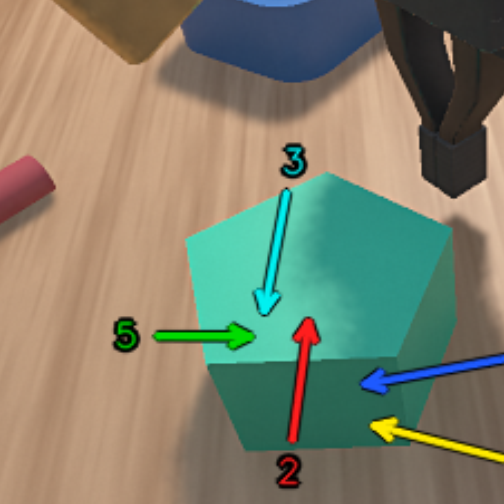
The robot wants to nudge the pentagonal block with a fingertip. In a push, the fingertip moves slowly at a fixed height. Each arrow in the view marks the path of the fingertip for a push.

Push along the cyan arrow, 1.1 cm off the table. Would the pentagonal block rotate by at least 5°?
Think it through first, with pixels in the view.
The push goes from [286, 192] to [264, 311].
In the view, it goes mostly down.
The center of mass is at [326, 314]. Projected to the push's height, it's at [331, 335].
The push's line passes left of the center of mass.
Pushing down, left of the center of mass, turns it counterclockwise.
Answer: Yes.
